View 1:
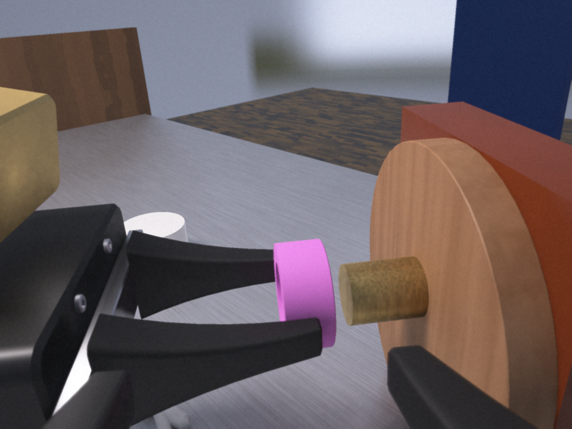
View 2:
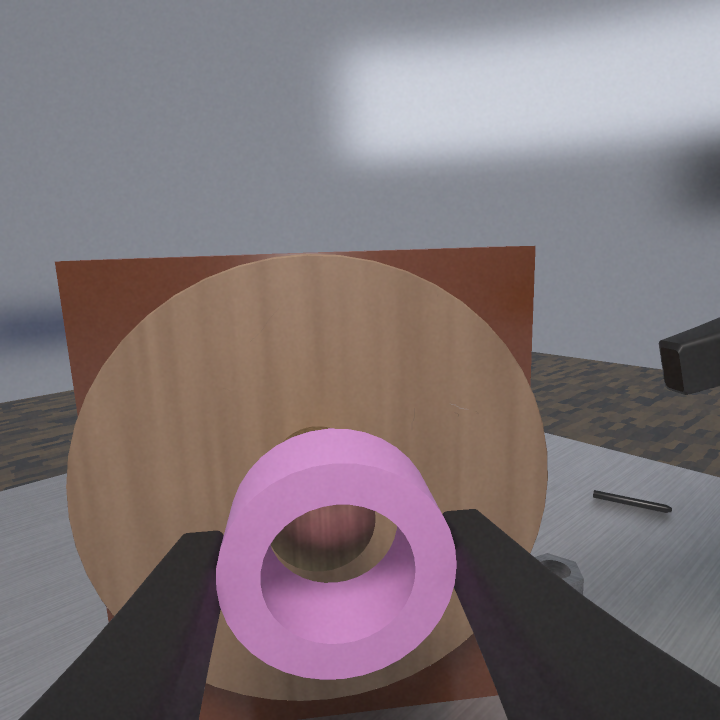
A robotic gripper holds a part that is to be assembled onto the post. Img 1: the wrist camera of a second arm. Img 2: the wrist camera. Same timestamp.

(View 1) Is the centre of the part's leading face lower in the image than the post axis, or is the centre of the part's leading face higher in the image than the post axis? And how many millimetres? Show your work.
Leading end at [324, 291], post at [345, 294]
Gap along the axis ≈ 7.5 mm
Pushed straight on, it lands at [346, 289]
Its miss has a component of 5.1 px up in the image
Scale that way ≈ 3.0 px/mm
Offset = 5.1 / 3.0 = 1.7 mm
Final answer: Higher, 1.7 mm
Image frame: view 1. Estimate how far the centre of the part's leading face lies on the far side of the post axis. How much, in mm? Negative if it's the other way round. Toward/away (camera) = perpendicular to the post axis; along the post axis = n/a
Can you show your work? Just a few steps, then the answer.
View 1: leading end at [324, 291], post at [345, 294]
View 2: leading end at [333, 524], post at [320, 521]
Let g be the gap along the axis, d the offset away from view 1's camera, and s the offset downward in view 1
s ≈ -1.7 mm
In view 1 it looks 6.6 mm out along the axis: 0.98 g + 0.19 d = 6.6
In view 2 it looks 2.1 mm across the axis (right is positive): -0.84 d + 0.55 s = 2.1
Solving: g = 7.4 mm, d = -3.6 mm
Final answer: -3.6
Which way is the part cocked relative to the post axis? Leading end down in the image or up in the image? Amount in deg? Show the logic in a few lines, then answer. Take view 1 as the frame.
Leading end at [324, 291]
10 mm back along its center line: [295, 295]
If it were straight, that would be at [295, 295]
The difference has a component of 0.0 px down in the image
At about 3.05 px/mm, that's 0.0 / 3.05 = 0.0 mm
Its tail end leans asin(0.0 / 10) = 0° that way
Final answer: 0°
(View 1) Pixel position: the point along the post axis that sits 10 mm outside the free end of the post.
[316, 297]
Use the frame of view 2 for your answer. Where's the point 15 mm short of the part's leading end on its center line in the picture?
[339, 575]
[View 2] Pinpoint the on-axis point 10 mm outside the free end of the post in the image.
[323, 551]
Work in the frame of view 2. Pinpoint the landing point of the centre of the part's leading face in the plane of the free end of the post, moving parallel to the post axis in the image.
[330, 504]
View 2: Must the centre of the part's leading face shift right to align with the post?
No
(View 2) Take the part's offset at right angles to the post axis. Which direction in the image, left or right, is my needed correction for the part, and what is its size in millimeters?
Left, 2.2 mm
